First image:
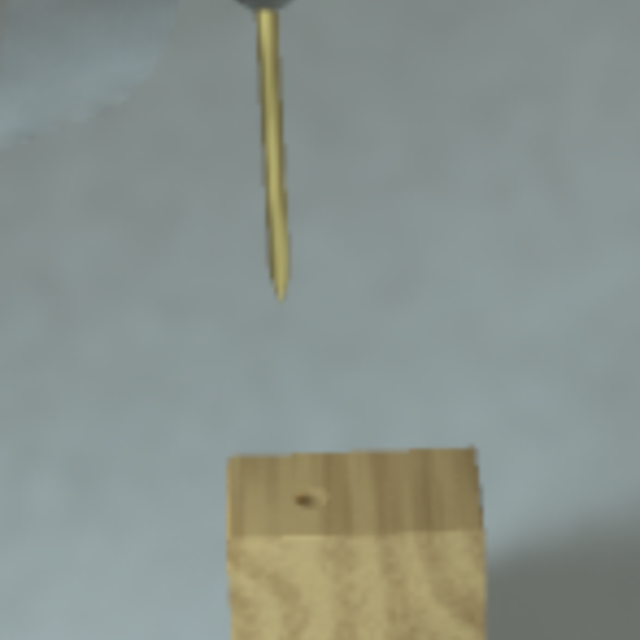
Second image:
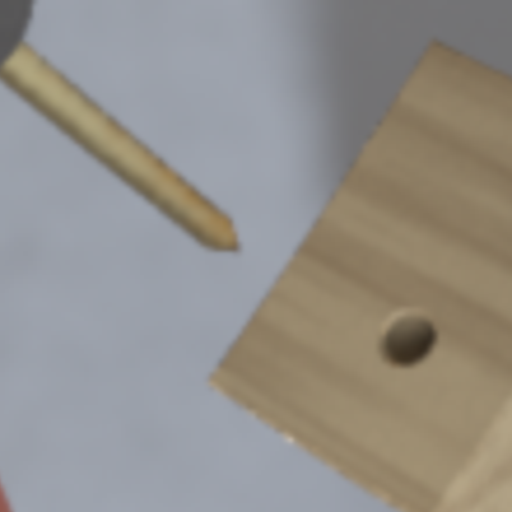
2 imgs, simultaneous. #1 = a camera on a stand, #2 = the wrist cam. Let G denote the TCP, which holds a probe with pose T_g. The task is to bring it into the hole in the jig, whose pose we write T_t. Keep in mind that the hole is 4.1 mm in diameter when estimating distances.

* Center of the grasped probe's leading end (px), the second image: (237, 250)
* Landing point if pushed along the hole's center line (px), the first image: (290, 490)
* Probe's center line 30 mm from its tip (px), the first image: (269, 73)
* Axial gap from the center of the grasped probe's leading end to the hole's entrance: 26.3 mm
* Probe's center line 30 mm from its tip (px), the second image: (44, 88)
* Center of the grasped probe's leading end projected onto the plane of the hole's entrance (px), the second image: (363, 354)
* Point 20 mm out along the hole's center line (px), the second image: (318, 259)
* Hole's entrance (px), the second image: (407, 337)
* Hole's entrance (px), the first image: (312, 497)
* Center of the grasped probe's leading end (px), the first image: (281, 302)
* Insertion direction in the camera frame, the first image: [0.02, 0.82, 0.57]

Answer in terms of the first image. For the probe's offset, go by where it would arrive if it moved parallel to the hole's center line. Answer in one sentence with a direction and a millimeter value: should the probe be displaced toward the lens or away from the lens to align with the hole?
It should be displaced 2.4 mm toward the lens.

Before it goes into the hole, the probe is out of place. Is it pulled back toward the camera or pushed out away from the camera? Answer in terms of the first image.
Pushed out
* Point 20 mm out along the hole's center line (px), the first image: (305, 356)

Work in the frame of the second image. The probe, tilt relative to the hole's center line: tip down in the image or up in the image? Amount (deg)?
0 degrees

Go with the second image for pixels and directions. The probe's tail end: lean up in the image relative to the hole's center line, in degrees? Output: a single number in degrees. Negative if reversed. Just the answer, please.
0
